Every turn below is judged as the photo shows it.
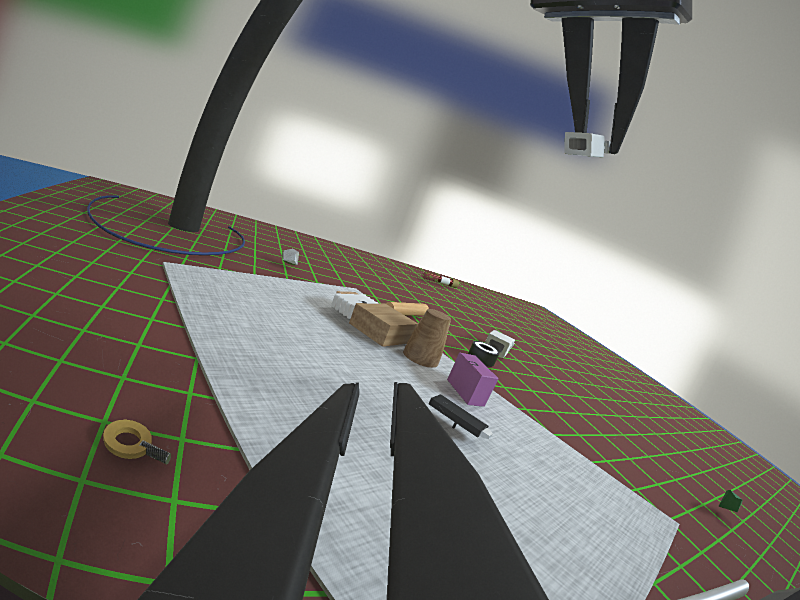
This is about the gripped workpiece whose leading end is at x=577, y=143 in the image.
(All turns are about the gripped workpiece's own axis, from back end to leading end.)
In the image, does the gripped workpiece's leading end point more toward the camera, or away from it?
Toward
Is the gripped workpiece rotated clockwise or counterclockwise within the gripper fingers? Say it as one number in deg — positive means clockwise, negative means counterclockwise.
-5
